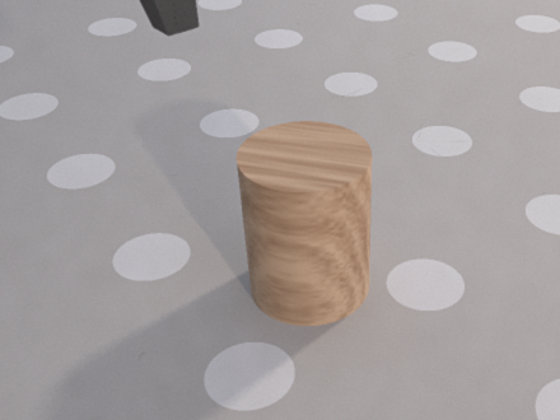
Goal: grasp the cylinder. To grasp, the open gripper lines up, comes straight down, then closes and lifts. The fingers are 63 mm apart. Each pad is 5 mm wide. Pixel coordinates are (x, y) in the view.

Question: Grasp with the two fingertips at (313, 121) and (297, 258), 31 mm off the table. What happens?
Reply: It's held firmly, and lifts cleanly.
